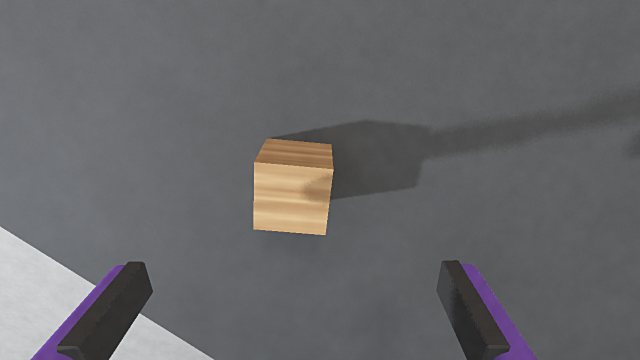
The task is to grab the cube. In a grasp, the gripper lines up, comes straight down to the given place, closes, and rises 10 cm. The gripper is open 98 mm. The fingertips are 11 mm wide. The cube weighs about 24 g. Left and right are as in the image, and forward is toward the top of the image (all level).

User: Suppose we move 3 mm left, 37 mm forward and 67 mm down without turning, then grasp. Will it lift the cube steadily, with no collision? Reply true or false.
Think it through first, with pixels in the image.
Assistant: Open fingertips: [195, 121] and [397, 119]
Their height above the table: 9 mm
Way in: clear.
Between the pads: nothing. They close 6 mm to the side of it.
Answer: false

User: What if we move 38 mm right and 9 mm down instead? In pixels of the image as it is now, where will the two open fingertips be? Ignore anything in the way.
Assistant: [266, 259] and [534, 258]
